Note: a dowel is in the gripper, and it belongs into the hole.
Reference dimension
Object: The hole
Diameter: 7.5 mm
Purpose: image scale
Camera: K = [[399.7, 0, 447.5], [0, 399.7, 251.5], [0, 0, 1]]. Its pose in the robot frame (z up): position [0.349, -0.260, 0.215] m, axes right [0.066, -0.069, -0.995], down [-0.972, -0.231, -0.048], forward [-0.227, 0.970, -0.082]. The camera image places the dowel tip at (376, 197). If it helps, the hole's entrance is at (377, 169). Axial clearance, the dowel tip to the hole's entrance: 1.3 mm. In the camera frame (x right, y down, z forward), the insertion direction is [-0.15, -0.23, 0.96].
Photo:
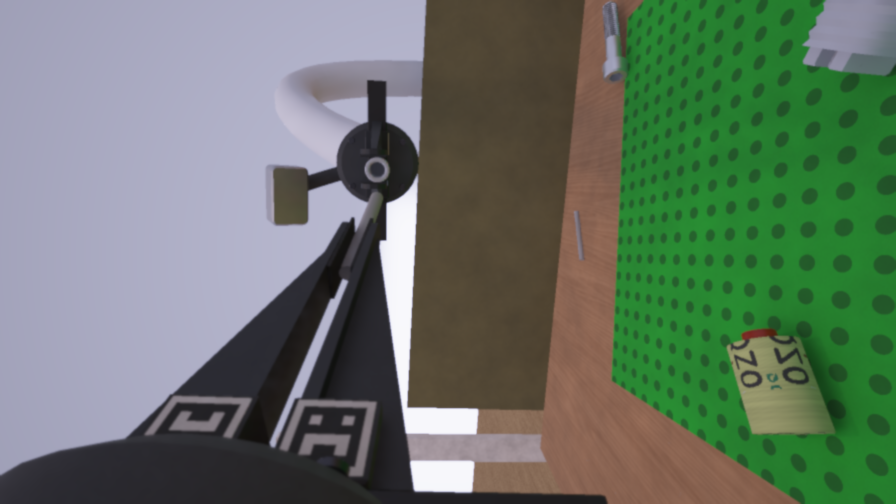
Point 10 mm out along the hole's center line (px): (376, 170)

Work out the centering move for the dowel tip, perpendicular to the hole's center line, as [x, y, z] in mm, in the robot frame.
[13.4, 0.0, 0.1]
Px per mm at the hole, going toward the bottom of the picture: 2.1

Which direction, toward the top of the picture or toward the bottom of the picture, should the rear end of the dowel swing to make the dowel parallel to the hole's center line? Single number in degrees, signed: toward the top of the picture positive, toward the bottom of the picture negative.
16
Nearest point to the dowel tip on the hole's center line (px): (377, 170)

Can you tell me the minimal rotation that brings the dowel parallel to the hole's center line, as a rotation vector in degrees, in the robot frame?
[7, -1, 17]
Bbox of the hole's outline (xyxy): [369, 162, 385, 177]

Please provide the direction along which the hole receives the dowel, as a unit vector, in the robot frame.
[0.00, 1.00, 0.08]
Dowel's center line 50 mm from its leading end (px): (357, 247)
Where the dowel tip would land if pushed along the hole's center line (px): (376, 197)

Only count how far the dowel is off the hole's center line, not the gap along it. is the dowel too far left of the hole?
yes

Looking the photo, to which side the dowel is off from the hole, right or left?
Left

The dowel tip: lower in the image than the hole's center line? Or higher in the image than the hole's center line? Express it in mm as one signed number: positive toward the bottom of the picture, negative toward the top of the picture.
13.3

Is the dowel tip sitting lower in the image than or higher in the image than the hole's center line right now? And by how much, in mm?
Lower, 13.3 mm

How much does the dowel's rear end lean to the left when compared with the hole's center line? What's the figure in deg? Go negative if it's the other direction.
8

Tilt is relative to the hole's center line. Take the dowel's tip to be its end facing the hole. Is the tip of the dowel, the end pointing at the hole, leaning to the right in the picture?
Yes
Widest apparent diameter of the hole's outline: 16 px
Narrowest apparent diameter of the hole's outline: 15 px
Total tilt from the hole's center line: 18°
